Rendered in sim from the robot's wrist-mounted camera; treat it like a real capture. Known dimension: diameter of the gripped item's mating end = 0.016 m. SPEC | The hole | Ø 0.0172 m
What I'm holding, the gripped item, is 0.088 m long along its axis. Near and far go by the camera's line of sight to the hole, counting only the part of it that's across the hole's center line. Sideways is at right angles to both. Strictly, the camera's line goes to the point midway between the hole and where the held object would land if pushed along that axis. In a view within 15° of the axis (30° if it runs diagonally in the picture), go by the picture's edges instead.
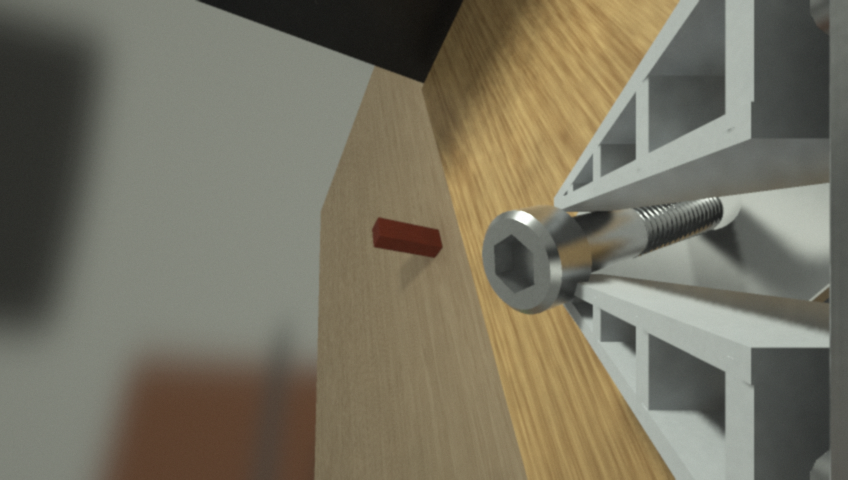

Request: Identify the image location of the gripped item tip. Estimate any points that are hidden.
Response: (697, 210)
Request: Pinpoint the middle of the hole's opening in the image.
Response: (713, 205)
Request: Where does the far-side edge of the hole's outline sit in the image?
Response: (690, 198)
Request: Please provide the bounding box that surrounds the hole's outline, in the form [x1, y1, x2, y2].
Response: [687, 180, 741, 229]
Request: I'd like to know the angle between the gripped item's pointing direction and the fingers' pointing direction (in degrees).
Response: 60 degrees
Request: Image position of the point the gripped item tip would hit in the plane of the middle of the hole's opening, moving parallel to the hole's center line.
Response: (704, 212)
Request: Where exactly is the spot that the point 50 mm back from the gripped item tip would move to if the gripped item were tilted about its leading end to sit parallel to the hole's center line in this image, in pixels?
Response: (591, 176)
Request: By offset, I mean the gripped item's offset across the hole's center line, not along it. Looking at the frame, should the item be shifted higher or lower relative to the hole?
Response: Higher
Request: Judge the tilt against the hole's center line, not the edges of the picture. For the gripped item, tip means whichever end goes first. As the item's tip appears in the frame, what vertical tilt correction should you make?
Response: Tip tilted down
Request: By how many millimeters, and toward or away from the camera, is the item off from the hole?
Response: 1.3 mm away from the camera.
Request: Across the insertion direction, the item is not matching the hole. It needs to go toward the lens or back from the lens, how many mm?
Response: Toward the lens, 1.3 mm.
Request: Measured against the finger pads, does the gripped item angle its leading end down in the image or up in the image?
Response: up
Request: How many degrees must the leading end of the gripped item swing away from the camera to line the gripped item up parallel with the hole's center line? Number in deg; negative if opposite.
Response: -15
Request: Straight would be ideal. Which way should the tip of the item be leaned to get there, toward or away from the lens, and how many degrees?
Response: Toward the lens, 15°
